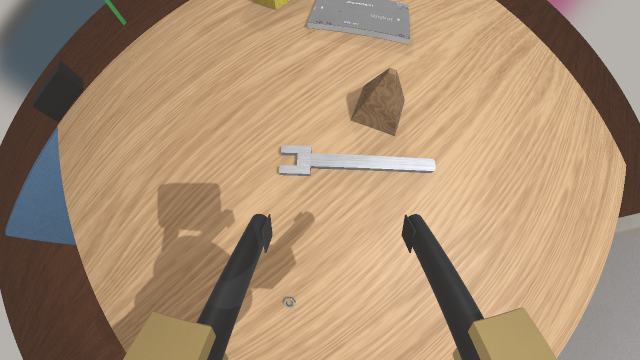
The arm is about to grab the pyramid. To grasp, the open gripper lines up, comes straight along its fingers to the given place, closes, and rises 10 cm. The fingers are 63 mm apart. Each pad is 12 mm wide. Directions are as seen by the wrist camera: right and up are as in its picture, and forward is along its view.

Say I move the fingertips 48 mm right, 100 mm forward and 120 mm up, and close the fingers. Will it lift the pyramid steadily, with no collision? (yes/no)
yes

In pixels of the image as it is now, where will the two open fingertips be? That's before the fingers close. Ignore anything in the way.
(346, 74) and (410, 78)

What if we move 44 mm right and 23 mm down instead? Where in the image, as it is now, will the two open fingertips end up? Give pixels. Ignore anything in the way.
(362, 269) and (472, 260)

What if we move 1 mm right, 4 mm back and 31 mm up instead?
(271, 159) and (408, 160)
